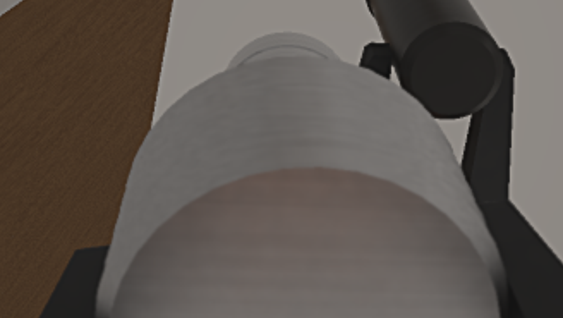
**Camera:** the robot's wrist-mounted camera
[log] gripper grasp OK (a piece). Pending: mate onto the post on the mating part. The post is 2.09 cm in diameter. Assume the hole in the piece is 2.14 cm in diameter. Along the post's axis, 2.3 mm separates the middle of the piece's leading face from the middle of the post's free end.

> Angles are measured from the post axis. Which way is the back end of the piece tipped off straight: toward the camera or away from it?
The back end is tipped toward the camera.
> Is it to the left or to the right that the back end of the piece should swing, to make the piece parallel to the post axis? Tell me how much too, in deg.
0°
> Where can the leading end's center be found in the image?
[285, 93]
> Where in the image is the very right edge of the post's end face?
[494, 62]
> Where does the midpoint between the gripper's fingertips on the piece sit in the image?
[296, 240]
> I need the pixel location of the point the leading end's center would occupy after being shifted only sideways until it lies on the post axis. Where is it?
[455, 80]
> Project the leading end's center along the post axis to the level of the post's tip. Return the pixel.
[285, 89]
